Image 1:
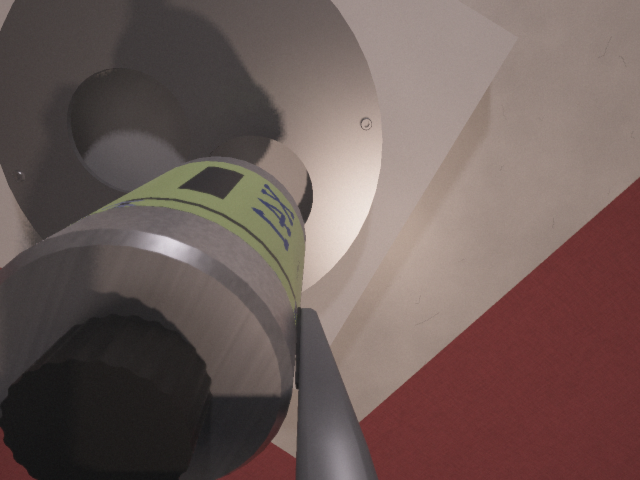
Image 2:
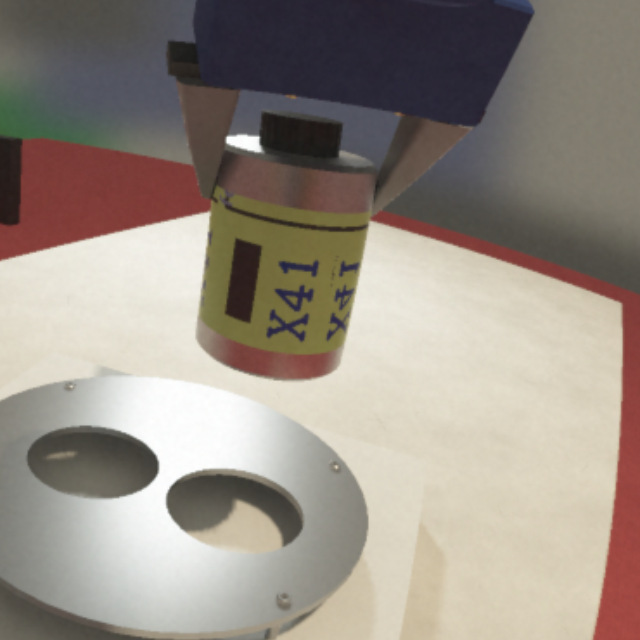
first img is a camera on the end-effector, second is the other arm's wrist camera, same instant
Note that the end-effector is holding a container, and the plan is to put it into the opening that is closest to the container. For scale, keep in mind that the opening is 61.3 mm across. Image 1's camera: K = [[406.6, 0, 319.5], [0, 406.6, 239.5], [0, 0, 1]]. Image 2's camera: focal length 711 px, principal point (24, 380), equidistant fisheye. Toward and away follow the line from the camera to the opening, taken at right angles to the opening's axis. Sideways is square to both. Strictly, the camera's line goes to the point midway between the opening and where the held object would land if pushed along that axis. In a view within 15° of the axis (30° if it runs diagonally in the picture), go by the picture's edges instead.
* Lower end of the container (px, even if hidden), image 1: (225, 237)
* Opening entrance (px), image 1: (255, 195)
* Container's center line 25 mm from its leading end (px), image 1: (206, 265)
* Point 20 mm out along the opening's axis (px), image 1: (248, 205)
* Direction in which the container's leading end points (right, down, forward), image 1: [0.00, -0.35, 0.94]
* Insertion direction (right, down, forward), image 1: [0.00, -0.34, 0.94]
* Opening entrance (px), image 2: (235, 507)
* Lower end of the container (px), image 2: (267, 349)
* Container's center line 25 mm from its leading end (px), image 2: (278, 287)
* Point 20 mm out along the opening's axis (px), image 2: (244, 468)
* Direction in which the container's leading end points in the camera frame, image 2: [-0.03, 0.89, 0.46]
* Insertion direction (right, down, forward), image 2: [-0.03, 0.89, 0.45]
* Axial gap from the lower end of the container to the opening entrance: 72.9 mm
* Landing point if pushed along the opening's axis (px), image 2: (235, 504)
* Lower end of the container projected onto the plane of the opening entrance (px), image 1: (255, 190)
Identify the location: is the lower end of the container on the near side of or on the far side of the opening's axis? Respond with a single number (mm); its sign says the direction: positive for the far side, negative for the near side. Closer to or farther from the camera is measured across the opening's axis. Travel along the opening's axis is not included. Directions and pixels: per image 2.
+2.5
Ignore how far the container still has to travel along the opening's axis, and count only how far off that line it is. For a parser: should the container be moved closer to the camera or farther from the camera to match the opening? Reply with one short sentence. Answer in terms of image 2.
It should be moved closer to the camera.
